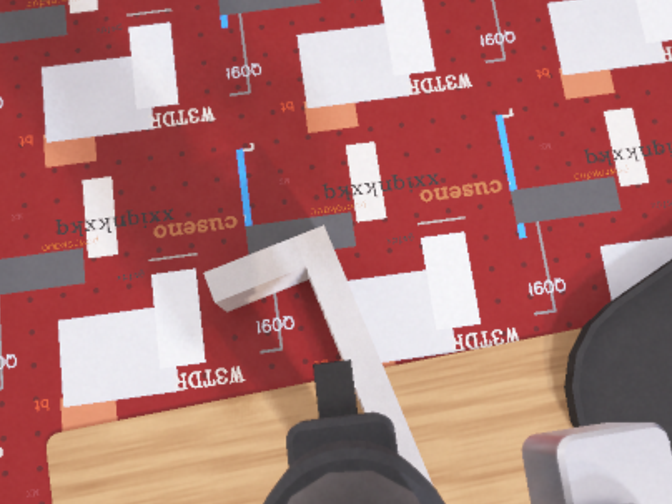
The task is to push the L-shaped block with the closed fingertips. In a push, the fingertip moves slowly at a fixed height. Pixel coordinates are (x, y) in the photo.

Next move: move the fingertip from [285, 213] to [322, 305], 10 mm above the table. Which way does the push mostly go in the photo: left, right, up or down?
down

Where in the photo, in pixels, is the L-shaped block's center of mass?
[333, 337]

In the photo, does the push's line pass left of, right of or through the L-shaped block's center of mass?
Through it

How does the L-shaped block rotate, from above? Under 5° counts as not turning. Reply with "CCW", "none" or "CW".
none
